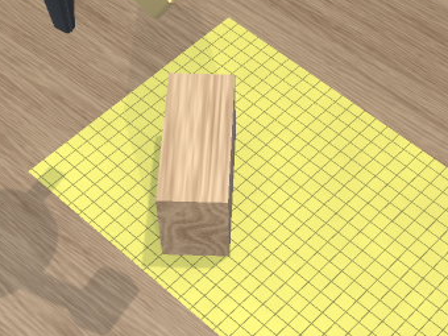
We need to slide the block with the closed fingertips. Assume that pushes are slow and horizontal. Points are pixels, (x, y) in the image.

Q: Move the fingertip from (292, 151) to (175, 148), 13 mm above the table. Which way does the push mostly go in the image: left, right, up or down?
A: left

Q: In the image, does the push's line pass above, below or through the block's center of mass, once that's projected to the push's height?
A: Above it

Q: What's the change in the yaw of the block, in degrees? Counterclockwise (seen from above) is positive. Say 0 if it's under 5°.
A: 48
